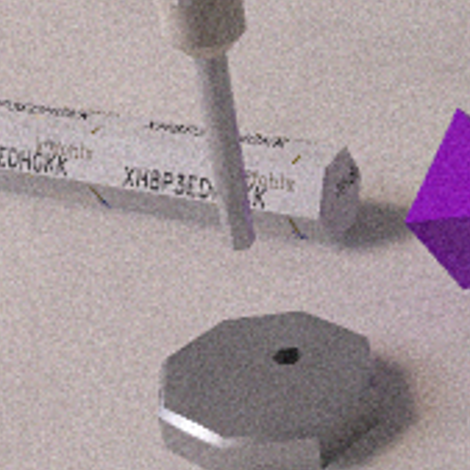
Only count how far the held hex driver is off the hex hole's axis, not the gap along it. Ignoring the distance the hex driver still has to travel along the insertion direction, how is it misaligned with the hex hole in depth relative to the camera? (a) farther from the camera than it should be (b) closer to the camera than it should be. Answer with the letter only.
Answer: b
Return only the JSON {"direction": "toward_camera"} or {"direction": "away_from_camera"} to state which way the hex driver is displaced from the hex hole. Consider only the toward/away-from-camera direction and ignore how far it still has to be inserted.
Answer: {"direction": "toward_camera"}
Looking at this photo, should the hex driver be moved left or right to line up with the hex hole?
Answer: It should be moved right.
